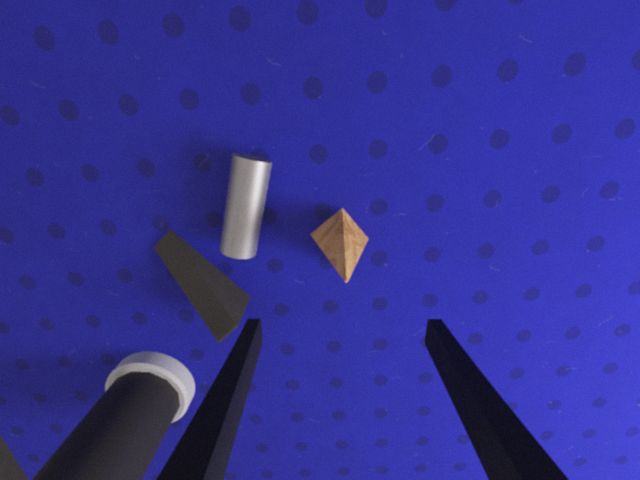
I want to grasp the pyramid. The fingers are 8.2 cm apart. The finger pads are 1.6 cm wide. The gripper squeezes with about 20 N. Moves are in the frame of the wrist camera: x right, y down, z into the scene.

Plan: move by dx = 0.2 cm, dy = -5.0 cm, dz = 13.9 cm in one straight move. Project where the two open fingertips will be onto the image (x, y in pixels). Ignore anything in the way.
(291, 234) and (376, 234)

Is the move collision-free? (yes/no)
no
